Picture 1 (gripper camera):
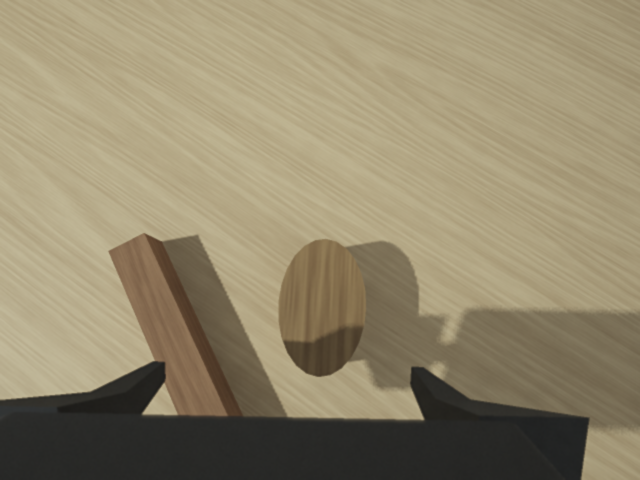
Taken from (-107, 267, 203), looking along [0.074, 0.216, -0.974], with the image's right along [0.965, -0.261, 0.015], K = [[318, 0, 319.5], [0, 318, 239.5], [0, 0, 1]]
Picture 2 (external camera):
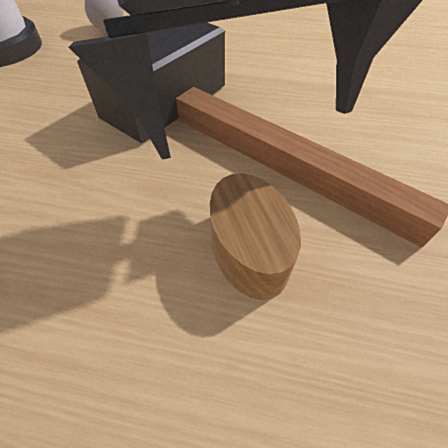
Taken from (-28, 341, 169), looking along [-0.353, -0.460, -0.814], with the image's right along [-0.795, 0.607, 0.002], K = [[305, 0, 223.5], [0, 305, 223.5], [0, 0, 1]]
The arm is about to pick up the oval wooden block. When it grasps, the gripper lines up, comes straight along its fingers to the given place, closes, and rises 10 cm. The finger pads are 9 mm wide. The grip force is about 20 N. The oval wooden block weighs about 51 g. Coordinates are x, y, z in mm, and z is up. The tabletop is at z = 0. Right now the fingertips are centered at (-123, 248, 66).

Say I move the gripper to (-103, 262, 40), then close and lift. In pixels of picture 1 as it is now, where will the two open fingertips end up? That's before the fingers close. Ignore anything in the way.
(226, 320) and (424, 324)

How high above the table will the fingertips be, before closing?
40 mm

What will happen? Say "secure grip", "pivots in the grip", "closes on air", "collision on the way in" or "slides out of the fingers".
closes on air
